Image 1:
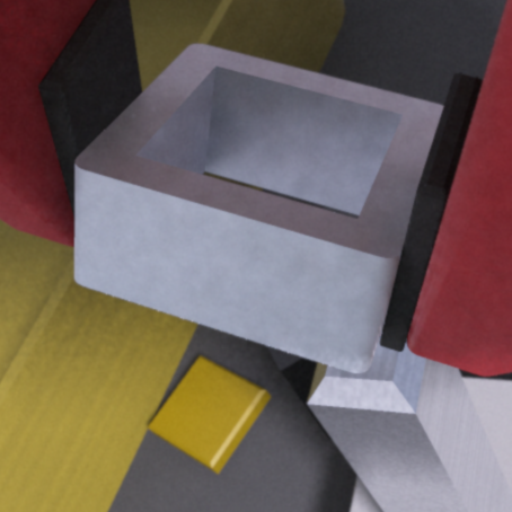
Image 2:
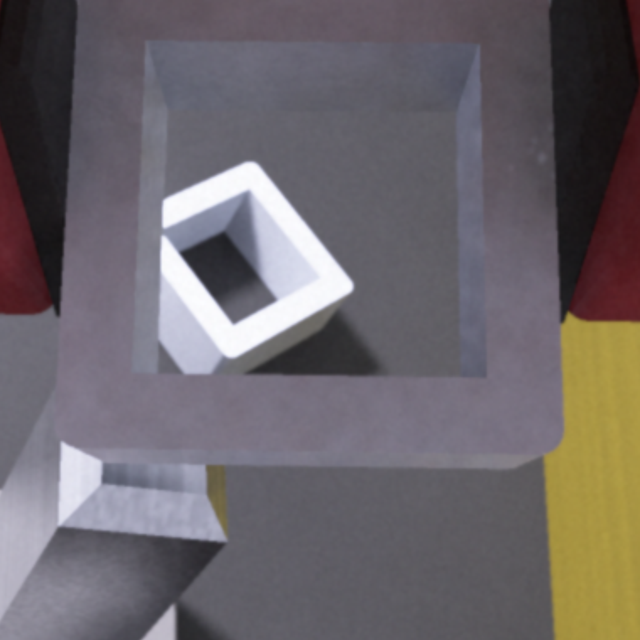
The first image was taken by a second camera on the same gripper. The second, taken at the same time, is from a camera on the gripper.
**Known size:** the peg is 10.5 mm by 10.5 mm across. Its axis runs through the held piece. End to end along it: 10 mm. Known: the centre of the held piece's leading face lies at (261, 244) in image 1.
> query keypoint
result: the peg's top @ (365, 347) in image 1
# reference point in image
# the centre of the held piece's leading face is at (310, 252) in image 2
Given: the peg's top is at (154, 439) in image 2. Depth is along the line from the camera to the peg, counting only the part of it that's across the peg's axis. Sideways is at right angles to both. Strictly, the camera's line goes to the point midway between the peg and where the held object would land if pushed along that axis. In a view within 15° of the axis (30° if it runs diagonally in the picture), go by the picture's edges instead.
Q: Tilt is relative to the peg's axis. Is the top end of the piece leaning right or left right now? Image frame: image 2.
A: Left
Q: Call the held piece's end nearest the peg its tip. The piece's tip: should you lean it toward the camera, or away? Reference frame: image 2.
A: toward
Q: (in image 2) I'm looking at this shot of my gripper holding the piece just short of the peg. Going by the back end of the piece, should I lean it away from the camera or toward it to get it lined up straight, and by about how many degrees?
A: Away from the camera, 31°
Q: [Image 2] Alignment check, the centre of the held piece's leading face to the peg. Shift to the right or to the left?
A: Left
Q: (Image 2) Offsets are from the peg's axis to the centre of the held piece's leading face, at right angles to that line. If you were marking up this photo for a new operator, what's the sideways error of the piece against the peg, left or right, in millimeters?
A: Right, 1 mm
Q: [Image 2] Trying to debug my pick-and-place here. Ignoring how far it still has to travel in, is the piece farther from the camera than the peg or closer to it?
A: Farther
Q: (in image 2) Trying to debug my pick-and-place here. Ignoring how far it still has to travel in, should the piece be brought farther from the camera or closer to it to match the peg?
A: Closer
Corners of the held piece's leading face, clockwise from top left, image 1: (184, 144), (422, 211), (365, 380), (68, 284)
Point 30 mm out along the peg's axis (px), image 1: (245, 133)
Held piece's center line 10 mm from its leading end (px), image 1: (278, 135)
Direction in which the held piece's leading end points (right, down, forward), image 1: [-0.11, 0.80, 0.58]
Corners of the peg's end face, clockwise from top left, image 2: (103, 385), (203, 398), (206, 495), (101, 483)
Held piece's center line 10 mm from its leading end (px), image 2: (310, 204)
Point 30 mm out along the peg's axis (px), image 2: (350, 147)
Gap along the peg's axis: 19 mm
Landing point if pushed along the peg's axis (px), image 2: (194, 417)
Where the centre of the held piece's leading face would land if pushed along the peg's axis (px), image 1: (335, 363)
